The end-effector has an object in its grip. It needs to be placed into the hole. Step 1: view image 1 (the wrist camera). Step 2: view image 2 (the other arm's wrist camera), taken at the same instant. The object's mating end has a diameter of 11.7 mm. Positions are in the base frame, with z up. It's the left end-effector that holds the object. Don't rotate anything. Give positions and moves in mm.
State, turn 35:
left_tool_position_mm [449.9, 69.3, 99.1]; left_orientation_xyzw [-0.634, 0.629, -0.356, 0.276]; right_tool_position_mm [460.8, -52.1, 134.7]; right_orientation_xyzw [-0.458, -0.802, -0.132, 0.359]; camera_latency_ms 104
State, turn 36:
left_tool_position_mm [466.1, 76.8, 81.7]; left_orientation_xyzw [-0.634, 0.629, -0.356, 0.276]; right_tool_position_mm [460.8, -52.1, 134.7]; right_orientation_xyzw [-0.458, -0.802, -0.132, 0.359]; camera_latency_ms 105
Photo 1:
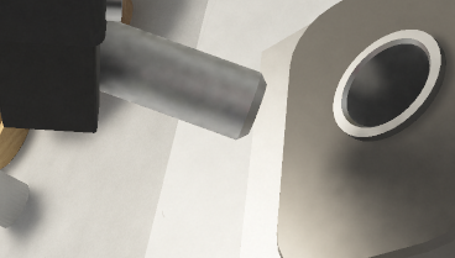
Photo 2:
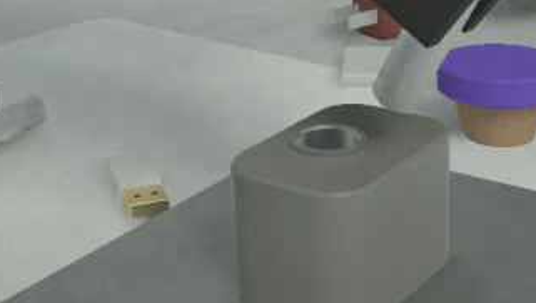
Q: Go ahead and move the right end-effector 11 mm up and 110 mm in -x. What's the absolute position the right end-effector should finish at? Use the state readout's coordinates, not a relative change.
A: [350.8, -52.1, 145.7]

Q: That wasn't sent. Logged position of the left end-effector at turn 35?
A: [449.9, 69.3, 99.1]

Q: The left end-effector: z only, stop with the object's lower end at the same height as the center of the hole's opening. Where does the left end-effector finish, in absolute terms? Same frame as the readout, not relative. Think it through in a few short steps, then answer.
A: Now at [466.1, 76.8, 81.7]
Move by [0.0, 0.0, -11.7]
x: 466.1 + 0.0 = 466.1
y: 76.8 + 0.0 = 76.8
z: 81.7 - 11.7 = 70.0
=> [466.1, 76.8, 70.0]
